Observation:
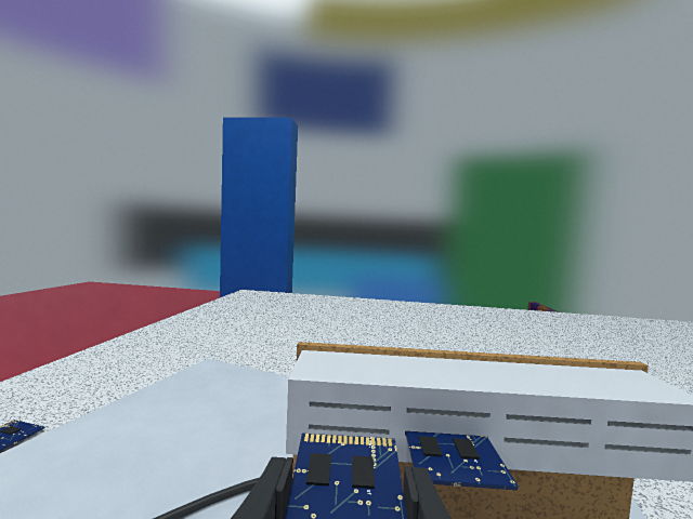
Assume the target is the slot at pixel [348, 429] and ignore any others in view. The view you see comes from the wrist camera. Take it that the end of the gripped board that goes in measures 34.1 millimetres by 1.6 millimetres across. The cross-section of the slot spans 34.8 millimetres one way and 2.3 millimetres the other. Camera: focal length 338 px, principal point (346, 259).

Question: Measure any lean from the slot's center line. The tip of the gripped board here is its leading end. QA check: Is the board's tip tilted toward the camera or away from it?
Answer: The tip is tilted 10° toward the camera.
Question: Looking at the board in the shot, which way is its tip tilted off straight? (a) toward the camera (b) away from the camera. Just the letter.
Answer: a
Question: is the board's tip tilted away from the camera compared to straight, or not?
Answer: no
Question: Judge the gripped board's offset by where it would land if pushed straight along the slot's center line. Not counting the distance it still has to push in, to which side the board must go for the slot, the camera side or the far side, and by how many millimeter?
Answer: To the far side, 8.9 mm.
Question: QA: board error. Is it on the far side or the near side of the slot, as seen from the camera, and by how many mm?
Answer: Near side, 8.9 mm
